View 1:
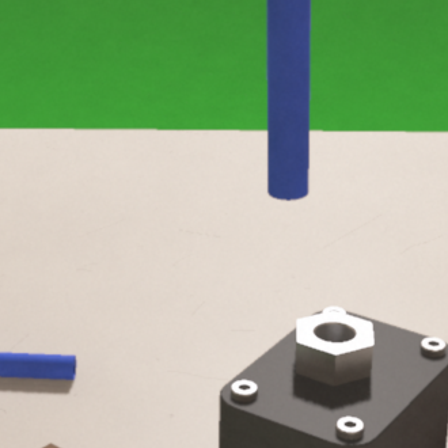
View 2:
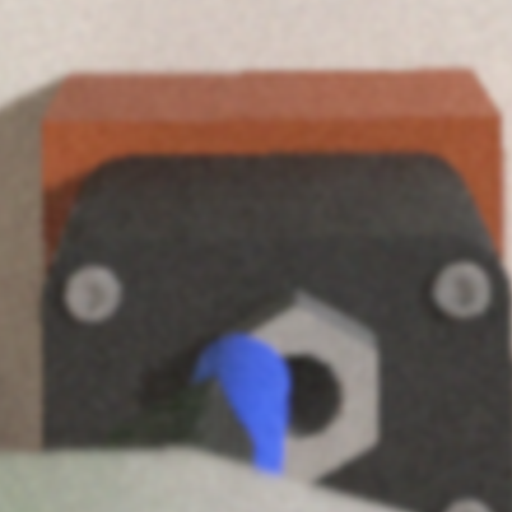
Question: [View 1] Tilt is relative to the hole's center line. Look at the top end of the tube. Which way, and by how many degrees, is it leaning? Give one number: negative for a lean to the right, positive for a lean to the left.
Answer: +2°
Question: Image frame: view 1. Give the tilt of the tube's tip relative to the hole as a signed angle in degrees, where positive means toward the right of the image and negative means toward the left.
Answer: +2°
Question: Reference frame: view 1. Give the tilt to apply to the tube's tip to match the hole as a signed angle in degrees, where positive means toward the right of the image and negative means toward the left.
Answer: -2°
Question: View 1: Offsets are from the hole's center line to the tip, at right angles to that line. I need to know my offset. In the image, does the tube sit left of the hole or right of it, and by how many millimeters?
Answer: Left of it, 11.1 mm
